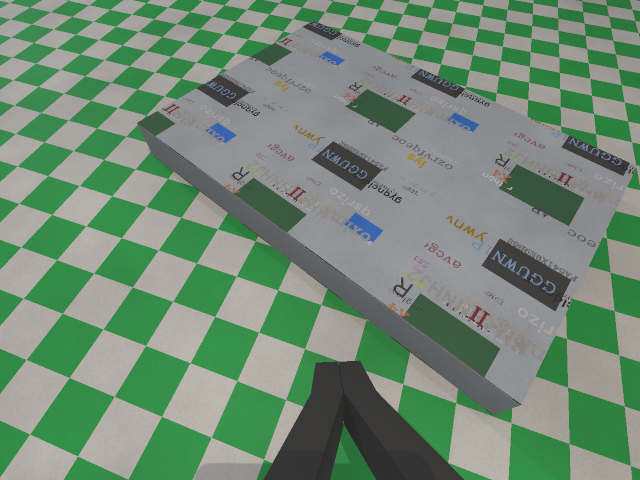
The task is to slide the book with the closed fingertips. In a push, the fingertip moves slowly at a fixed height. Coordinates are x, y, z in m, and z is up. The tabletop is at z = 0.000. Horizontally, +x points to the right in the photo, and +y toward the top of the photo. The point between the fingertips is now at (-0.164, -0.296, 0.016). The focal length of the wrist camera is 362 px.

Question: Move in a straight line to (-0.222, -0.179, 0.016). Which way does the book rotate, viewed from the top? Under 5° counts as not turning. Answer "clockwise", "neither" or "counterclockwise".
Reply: clockwise
